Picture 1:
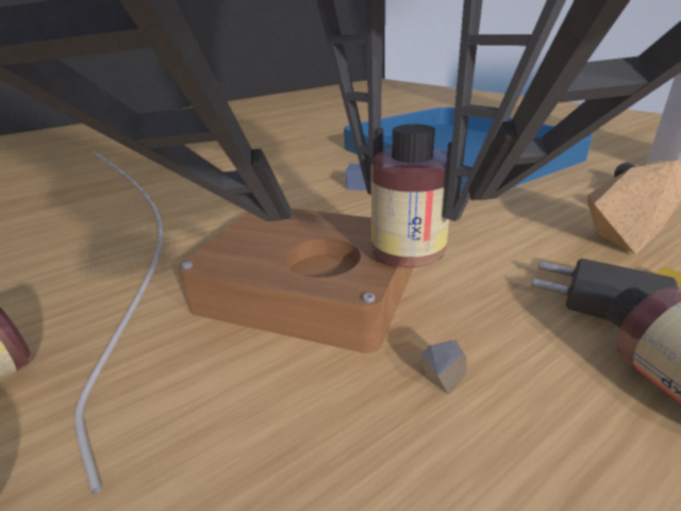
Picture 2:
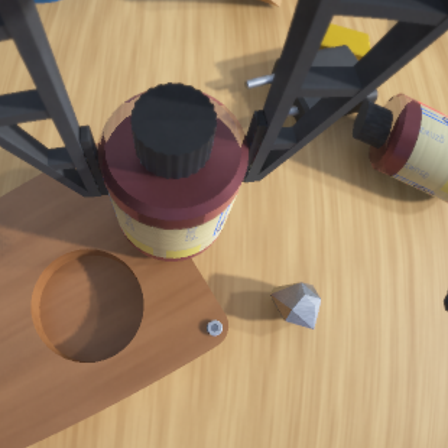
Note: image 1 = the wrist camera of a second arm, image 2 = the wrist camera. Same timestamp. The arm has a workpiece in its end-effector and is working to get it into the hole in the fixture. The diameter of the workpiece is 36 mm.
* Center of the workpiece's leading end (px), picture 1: x=408, y=250
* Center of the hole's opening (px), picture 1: x=322, y=256
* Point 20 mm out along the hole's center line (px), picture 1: x=320, y=220
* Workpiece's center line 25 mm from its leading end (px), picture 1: x=410, y=203
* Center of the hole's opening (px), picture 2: x=86, y=305
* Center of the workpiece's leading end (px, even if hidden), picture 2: x=171, y=210
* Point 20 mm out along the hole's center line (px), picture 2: x=72, y=297
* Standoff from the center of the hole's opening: 2.6 mm
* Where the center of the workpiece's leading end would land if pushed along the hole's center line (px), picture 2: x=171, y=213
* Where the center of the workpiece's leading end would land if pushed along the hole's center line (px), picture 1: x=407, y=255

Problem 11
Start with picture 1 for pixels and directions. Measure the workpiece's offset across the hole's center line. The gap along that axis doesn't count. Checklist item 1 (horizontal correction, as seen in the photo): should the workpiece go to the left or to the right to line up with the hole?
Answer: Left
